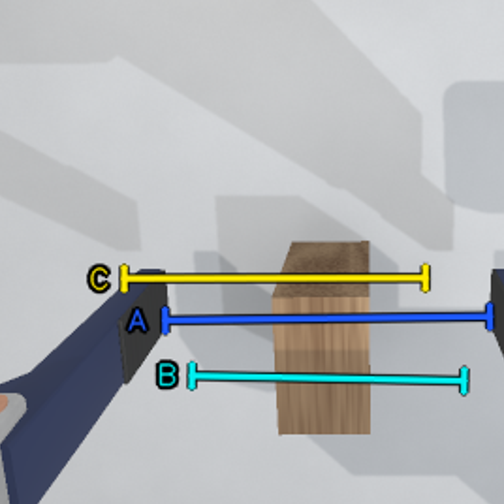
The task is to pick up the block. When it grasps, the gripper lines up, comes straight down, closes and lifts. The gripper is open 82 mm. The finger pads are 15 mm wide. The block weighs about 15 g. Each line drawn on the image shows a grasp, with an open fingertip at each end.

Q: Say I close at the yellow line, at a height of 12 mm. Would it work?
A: Yes
